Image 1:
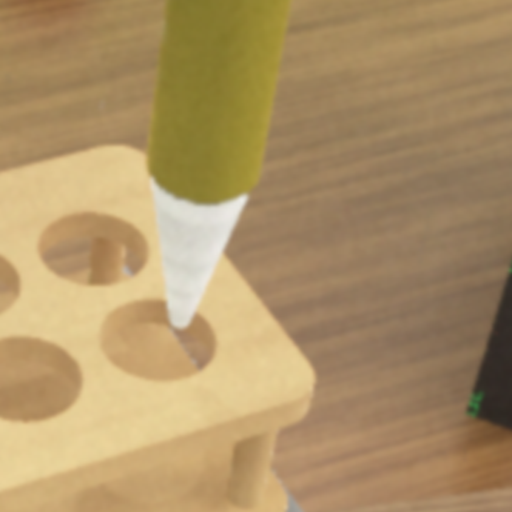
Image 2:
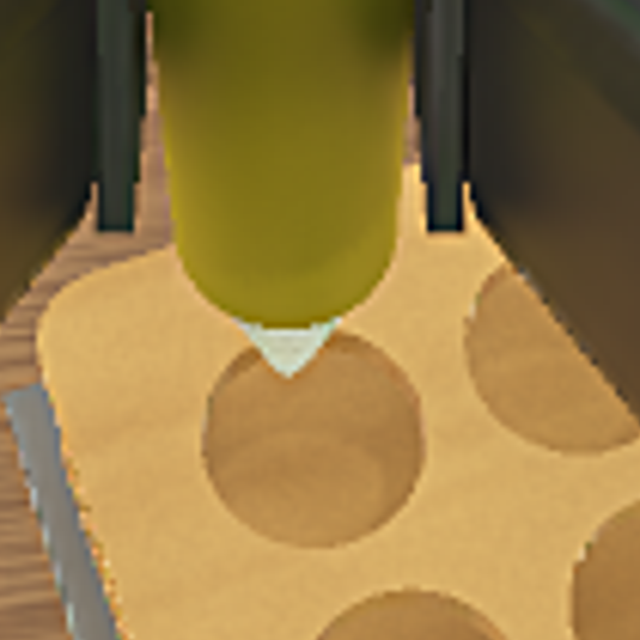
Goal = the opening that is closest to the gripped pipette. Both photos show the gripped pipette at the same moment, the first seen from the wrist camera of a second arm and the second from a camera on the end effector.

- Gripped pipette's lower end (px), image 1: x=179, y=320
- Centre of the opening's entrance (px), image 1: x=157, y=339
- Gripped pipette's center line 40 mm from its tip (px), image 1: x=220, y=50
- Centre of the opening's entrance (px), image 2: x=313, y=436
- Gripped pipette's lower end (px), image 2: x=288, y=356
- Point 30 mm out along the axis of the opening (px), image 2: x=318, y=284
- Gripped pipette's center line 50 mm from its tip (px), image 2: x=282, y=34
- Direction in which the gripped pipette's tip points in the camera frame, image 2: [0.01, 0.46, 0.89]
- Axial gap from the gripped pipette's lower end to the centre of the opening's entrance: 6 mm
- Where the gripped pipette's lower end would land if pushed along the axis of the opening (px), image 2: x=288, y=386
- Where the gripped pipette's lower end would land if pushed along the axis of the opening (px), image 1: x=174, y=357

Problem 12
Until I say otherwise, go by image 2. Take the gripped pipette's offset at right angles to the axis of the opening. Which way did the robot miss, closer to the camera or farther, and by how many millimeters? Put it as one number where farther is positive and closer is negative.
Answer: +3 mm

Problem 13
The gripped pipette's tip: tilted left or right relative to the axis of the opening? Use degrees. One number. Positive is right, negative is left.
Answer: 0

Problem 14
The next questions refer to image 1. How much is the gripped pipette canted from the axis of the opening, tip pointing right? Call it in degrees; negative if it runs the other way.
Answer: 0

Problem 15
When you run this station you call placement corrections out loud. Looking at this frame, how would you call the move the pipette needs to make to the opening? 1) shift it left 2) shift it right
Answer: 1
